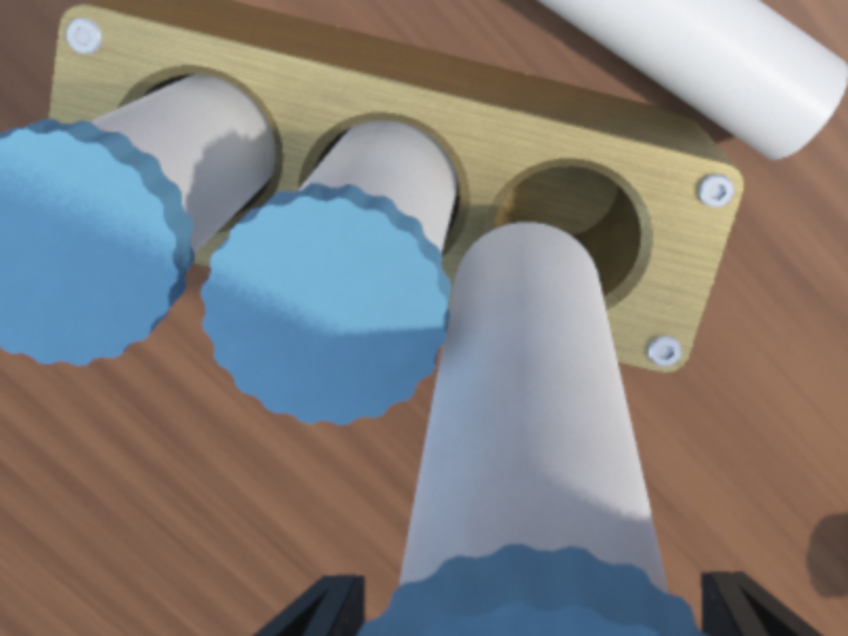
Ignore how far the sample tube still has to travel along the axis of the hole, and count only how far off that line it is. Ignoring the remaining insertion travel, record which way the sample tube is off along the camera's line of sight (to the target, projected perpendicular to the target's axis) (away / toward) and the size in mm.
Away, 4.5 mm

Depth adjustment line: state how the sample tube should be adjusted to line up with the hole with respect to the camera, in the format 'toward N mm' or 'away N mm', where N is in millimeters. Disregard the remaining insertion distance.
toward 4.5 mm

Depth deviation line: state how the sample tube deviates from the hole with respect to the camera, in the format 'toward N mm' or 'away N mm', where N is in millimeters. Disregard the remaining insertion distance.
away 4.5 mm

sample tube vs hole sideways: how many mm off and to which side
8.4 mm, left

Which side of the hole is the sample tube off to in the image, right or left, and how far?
Left, 8.4 mm
